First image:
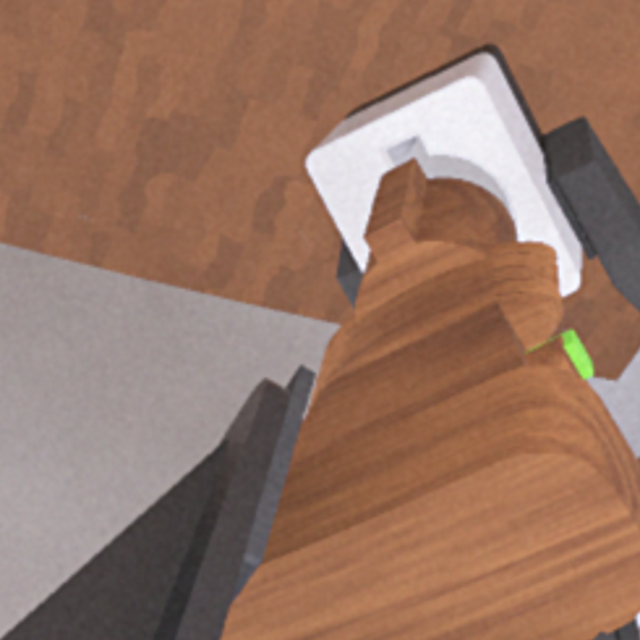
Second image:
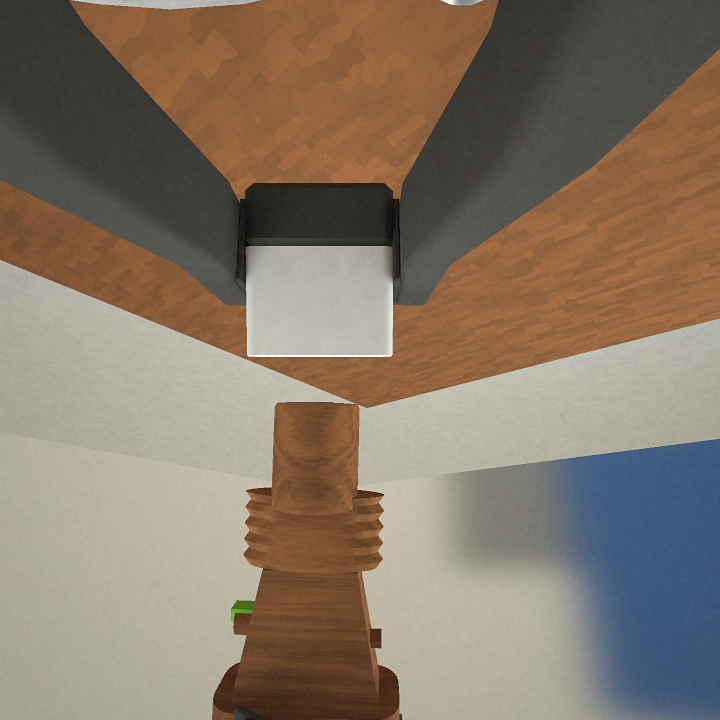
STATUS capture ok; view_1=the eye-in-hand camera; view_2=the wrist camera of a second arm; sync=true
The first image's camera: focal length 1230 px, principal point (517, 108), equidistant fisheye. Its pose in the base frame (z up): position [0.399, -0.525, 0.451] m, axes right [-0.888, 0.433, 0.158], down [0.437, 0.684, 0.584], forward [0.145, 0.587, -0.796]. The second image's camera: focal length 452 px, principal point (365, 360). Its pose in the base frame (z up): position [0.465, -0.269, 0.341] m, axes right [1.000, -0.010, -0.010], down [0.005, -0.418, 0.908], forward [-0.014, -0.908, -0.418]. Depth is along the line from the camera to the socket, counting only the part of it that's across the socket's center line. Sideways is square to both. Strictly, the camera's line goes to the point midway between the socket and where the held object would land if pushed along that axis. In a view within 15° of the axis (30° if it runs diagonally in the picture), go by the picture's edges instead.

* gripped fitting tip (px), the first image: (446, 243)
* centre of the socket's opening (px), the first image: (442, 223)
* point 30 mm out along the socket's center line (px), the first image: (419, 278)
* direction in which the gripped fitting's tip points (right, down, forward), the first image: [-0.01, -0.29, 0.96]
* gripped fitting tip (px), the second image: (317, 403)
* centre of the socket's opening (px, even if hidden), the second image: (326, 353)
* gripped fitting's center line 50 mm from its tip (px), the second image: (312, 580)
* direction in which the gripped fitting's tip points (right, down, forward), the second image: [0.02, -1.00, 0.06]
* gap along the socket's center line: 14.6 mm
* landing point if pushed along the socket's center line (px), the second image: (317, 353)
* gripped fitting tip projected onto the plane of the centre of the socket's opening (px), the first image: (456, 218)
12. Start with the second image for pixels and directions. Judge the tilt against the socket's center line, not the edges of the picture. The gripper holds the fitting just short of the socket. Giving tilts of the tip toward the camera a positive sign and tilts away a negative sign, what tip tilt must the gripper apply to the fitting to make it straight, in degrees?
+6°
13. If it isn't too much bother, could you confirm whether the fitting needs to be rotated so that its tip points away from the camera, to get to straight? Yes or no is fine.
No
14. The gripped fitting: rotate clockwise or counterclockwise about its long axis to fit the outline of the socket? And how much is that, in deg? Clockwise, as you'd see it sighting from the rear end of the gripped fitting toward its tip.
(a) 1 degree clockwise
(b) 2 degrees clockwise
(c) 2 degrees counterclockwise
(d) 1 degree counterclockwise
b
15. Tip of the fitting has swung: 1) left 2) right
2
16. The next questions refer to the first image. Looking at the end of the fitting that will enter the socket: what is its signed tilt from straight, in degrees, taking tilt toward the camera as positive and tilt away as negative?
3°
